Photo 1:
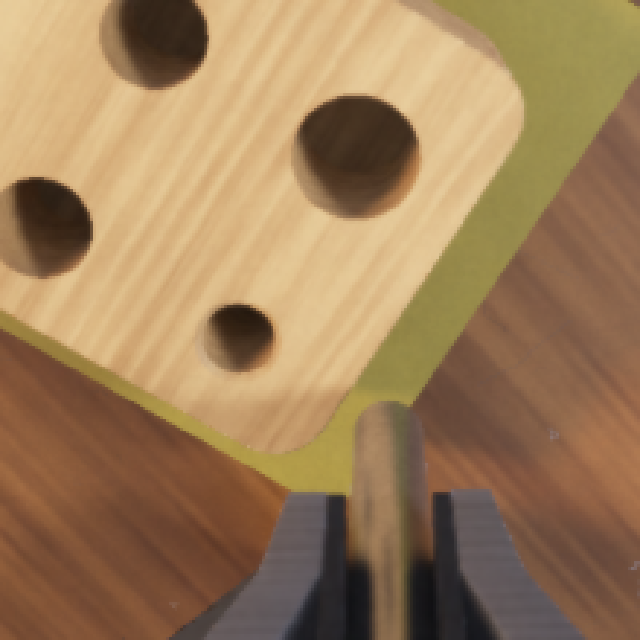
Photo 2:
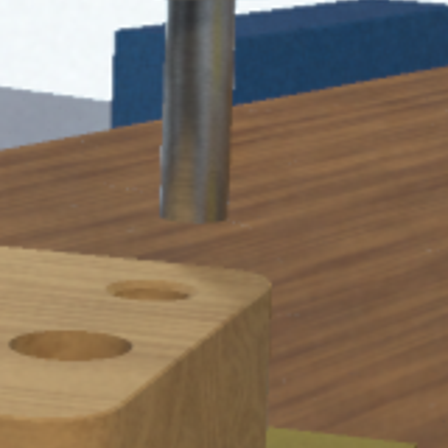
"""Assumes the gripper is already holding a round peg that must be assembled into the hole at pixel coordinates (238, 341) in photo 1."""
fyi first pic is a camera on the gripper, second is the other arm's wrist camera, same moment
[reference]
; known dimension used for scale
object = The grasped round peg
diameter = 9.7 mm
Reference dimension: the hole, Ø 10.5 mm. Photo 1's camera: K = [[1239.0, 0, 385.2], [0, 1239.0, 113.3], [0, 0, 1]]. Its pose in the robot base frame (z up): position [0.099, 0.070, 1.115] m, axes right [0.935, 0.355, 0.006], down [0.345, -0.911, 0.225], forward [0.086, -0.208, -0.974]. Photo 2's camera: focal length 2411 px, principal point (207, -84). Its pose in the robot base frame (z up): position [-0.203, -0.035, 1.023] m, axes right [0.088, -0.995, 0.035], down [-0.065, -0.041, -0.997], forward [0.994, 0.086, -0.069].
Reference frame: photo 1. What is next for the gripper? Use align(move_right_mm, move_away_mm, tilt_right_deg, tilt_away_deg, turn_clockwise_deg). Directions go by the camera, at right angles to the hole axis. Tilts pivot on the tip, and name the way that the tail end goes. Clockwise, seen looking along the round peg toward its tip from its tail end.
align(-22.3, -8.7, 0, 0, 0)
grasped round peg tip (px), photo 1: (388, 432)
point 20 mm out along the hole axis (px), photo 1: (220, 406)
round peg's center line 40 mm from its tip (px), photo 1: (391, 610)
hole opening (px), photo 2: (152, 290)
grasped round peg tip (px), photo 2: (193, 216)
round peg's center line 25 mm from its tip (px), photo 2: (200, 38)
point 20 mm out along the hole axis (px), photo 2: (157, 138)
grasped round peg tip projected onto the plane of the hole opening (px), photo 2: (192, 254)
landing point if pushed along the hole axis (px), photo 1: (387, 415)
